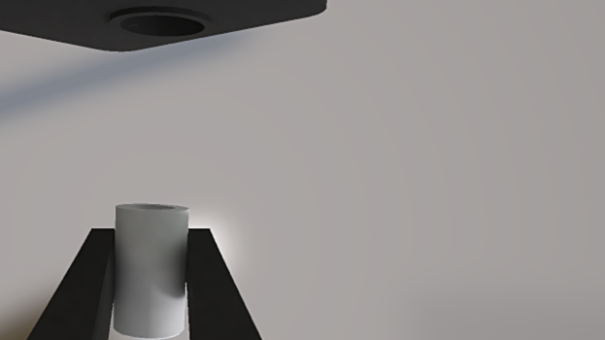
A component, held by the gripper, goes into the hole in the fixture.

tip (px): [152, 207]
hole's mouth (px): [162, 26]
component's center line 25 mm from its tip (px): [148, 313]
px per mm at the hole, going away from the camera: 1.1
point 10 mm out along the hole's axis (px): [160, 74]
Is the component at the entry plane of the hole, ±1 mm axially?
no
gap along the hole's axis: 3.9 cm
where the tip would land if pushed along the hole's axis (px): [158, 26]
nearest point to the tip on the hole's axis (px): [155, 207]
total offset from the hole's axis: 0.1 cm
